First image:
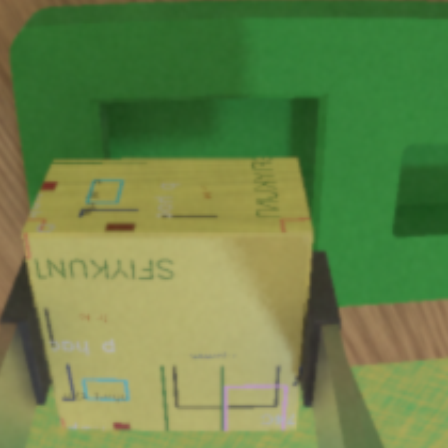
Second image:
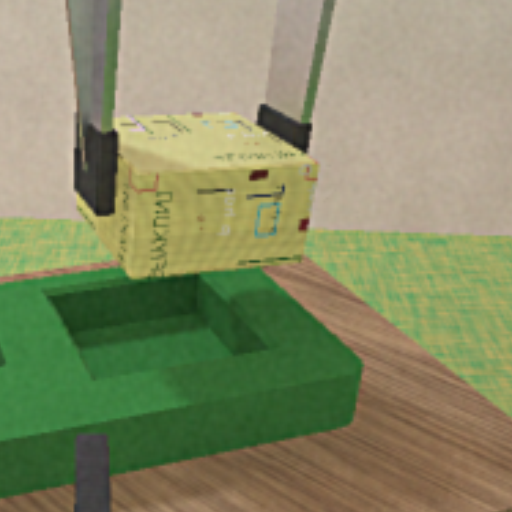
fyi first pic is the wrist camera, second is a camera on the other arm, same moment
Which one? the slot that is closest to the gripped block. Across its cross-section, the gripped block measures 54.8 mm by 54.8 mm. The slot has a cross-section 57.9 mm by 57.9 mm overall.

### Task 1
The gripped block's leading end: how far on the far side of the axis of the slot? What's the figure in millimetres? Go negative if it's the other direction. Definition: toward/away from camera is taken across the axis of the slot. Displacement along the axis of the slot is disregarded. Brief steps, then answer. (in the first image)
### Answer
The first image: leading end at (178, 258), slot at (211, 199)
The second image: leading end at (182, 236), slot at (153, 316)
Let g be the gap along the axis, d the offset away from the first image's camera, and s the offset to the right in the first image
s ≈ -9.1 mm
In the first image it looks 13.6 mm out along the axis: 0.5 g + 0.86 d + 0.04 s = 13.6
In the second image it looks 26.0 mm out along the axis: 0.87 g + 0.45 d - 0.19 s = 26.0
Solving: g = 27.9 mm, d = 0.0 mm
Answer: 0.0
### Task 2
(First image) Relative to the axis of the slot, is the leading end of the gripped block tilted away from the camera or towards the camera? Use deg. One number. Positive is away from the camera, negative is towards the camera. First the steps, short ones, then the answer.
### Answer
Leading end at (178, 258)
30 mm back along its center line: (171, 340)
If it were straight, that would be at (179, 340)
The difference has a component of 0.0 px towards the camera
At about 3.58 px/mm, that's 0.0 / 3.58 = 0.0 mm
Its rear end leans asin(0.0 / 30) = 0° that way
Answer: 0
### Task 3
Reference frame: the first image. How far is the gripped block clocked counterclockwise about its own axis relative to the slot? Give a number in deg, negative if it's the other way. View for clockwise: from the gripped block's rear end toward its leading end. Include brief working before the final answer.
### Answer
Across its leading end, its midline runs from (70, 258) to (288, 257)
Matched to the slot, that would run from (70, 258) to (288, 257)
So it's rolled about 0°
Answer: 0
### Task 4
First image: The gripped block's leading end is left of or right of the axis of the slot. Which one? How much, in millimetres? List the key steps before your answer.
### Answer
Leading end at (178, 258), slot at (211, 199)
Gap along the axis ≈ 27.7 mm
Pushed straight in, it lands at (178, 201)
Its miss has a component of 32.9 px left
Scale that way ≈ 3.62 px/mm
Offset = 32.9 / 3.62 = 9.1 mm
Answer: Left, 9.1 mm
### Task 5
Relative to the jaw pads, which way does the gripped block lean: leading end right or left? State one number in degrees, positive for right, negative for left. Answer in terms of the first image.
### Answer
0
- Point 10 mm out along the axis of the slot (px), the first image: (212, 218)
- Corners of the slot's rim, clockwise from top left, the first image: (97, 106), (320, 99), (308, 279), (115, 286)
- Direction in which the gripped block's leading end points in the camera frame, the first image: [0.00, -0.47, 0.88]
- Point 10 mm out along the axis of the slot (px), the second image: (154, 289)
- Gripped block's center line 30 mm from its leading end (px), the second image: (192, 144)
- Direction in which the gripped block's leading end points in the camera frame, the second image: [-0.04, 0.87, 0.50]
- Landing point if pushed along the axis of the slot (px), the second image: (178, 312)
